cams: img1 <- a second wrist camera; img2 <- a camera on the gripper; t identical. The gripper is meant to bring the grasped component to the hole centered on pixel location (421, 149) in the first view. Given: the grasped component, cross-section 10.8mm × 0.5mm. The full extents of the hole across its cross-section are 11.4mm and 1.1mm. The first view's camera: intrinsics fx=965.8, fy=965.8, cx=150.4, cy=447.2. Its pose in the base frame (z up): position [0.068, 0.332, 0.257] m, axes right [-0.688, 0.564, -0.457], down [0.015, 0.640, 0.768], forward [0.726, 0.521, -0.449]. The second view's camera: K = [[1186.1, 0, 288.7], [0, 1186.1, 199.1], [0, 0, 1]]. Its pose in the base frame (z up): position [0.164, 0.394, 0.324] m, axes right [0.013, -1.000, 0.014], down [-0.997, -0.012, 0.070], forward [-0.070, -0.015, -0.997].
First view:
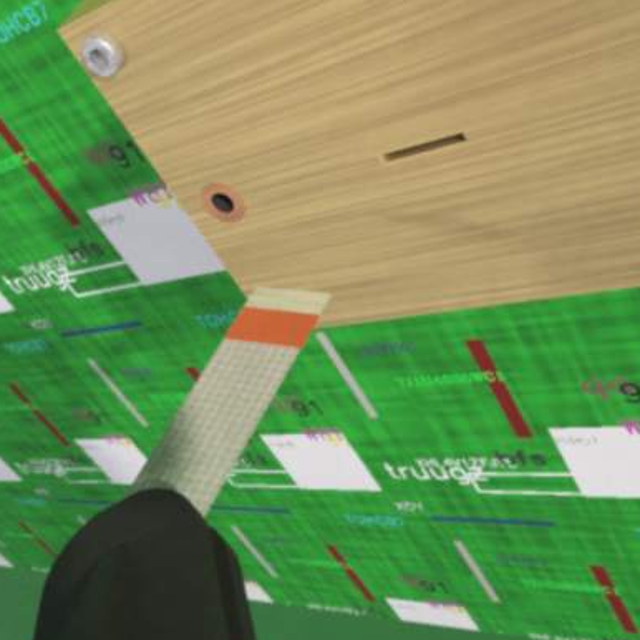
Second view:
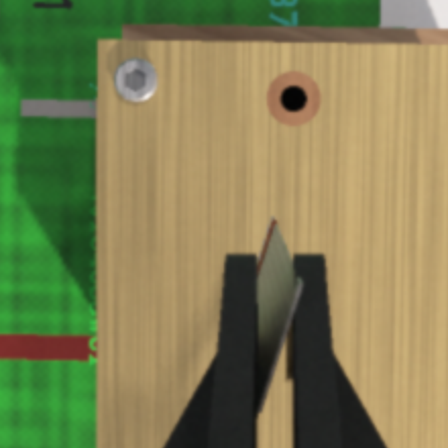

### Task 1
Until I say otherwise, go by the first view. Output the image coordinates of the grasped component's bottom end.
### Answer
(293, 291)

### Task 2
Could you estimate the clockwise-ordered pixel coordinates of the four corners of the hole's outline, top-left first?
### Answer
(381, 156), (461, 134), (464, 142), (384, 163)

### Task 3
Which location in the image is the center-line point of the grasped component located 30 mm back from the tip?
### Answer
(189, 462)

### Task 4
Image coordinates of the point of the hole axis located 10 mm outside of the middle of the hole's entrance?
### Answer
(394, 201)

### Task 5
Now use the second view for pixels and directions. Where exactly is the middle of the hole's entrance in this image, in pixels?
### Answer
(290, 339)

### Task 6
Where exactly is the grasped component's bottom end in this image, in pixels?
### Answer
(259, 257)

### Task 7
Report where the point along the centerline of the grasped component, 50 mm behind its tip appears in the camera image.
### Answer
(277, 335)

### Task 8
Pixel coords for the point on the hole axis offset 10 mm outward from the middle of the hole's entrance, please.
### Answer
(291, 353)

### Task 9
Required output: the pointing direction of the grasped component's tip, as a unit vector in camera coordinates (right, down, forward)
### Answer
[-0.05, -0.08, 1.00]

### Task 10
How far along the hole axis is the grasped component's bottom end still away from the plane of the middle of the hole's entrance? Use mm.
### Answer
18.7 mm

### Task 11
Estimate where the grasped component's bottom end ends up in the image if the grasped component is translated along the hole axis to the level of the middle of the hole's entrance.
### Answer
(261, 241)

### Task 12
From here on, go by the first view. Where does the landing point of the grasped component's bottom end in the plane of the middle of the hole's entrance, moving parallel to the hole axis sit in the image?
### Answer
(345, 198)

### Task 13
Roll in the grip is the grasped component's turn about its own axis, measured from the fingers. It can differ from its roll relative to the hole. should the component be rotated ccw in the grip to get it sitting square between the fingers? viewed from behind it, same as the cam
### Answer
yes

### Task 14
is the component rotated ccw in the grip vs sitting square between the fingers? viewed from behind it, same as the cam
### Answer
no

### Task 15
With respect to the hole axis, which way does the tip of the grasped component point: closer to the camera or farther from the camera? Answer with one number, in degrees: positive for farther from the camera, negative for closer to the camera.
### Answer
2.0

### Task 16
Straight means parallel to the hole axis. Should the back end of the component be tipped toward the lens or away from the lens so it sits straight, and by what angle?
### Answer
Away from the lens, 2.0°

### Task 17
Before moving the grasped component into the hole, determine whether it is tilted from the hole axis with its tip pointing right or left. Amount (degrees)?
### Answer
Right, 1.3°

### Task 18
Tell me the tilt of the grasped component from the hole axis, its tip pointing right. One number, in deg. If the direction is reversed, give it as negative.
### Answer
1.3

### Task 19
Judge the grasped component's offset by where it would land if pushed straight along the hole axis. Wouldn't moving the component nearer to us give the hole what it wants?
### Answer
Yes

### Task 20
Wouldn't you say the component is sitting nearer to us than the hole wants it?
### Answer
No

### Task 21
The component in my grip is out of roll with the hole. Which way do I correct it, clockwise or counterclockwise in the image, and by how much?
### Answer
Counterclockwise, by 16.9°.

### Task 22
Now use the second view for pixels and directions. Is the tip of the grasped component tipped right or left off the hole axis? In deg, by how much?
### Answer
Left, 2.3°

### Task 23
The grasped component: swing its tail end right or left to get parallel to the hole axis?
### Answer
Left
